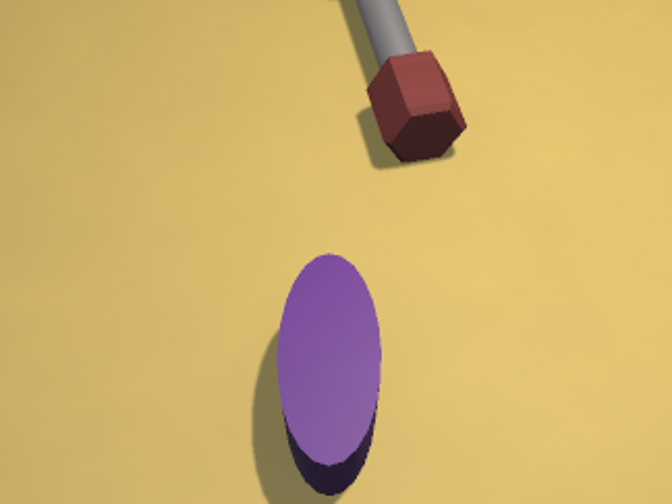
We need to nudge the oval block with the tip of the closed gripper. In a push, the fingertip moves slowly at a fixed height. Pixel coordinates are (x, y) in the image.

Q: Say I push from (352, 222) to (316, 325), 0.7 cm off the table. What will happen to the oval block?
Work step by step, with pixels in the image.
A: In the image, it goes mostly down.
The center of mass is at (329, 372). Projected to the push's height, it's at (330, 385).
The push's line passes left of the center of mass.
Pushing down, left of the center of mass, turns it counterclockwise.
Answer: It slides, and turns counterclockwise by about 10° (seen from above).
